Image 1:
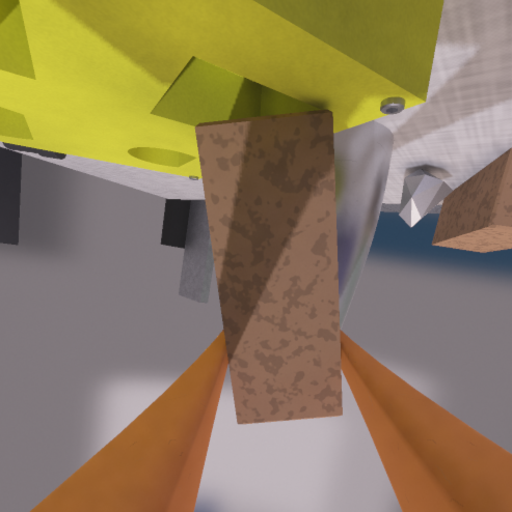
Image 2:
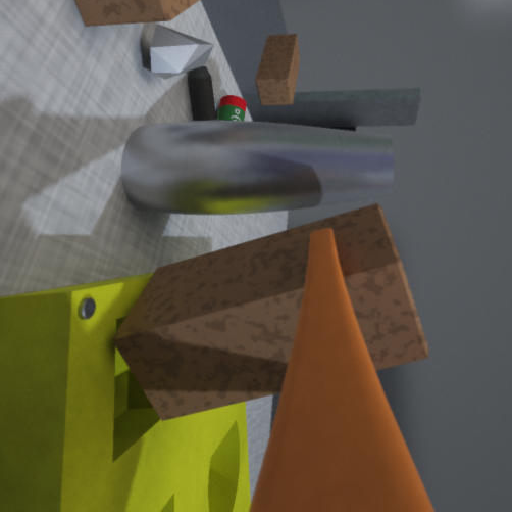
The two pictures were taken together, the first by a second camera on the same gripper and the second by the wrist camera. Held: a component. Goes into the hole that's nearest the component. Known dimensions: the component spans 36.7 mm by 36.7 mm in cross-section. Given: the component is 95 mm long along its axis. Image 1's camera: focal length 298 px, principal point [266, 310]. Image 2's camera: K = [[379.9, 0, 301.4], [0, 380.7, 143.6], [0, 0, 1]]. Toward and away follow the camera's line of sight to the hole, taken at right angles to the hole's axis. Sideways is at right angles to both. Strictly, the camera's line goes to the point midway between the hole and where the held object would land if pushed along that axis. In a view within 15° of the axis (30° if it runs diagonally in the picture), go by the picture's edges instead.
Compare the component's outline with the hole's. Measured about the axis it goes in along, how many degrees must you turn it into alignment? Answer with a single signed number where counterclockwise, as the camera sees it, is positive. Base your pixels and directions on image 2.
-33 degrees
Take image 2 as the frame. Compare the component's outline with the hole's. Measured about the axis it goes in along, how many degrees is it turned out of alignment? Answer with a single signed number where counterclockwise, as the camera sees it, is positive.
+33 degrees
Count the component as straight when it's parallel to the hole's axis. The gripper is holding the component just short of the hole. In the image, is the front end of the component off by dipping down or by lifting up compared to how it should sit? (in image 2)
down
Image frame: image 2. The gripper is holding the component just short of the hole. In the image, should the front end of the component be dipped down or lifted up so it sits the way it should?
up
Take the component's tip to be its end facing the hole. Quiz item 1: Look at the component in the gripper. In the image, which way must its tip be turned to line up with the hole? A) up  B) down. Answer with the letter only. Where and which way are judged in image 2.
A
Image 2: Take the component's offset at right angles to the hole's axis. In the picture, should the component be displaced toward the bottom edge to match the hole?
Yes
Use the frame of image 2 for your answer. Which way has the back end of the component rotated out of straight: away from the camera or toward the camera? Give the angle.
Toward the camera, 6°
